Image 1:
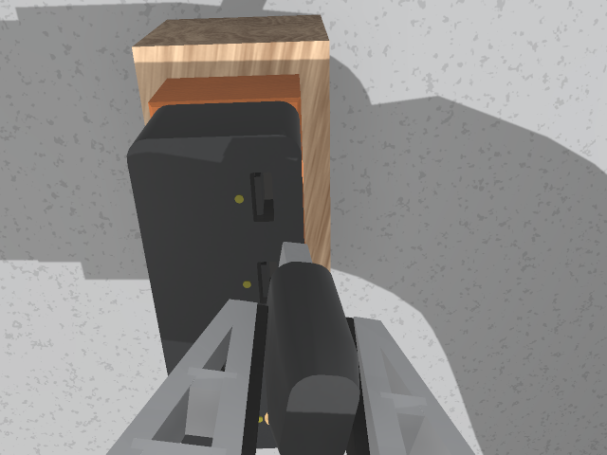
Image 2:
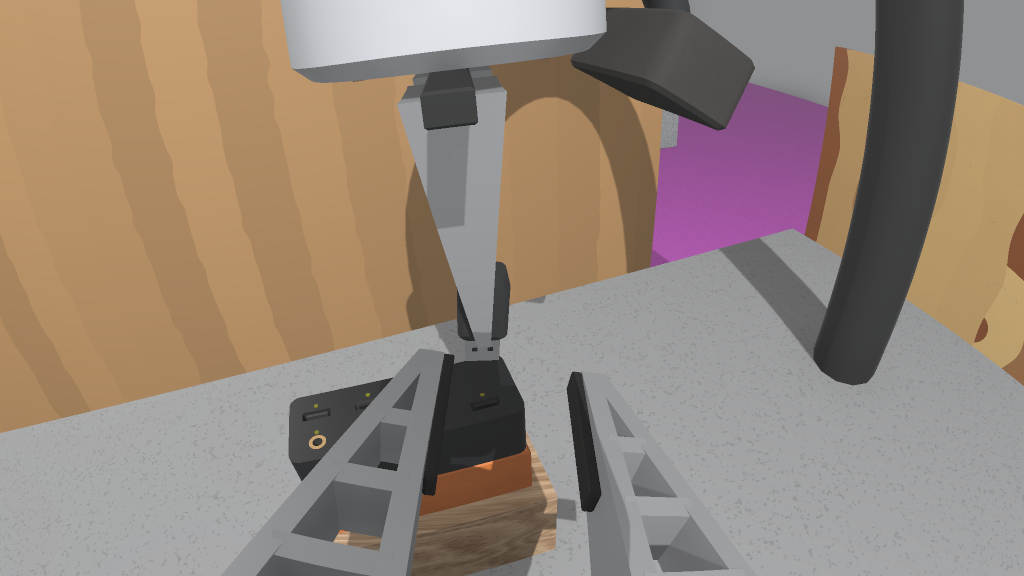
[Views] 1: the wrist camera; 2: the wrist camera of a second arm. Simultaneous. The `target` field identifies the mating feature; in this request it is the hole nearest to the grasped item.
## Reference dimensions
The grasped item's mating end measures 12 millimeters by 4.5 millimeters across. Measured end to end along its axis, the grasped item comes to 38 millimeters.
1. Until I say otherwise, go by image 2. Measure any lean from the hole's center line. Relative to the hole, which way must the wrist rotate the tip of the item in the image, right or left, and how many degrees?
Right, 5 degrees
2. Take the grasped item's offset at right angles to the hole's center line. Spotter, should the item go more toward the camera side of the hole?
No
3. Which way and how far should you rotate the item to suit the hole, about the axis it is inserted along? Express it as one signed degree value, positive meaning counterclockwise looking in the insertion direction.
+12°
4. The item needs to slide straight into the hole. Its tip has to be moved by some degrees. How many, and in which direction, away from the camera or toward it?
4 degrees, toward the camera.
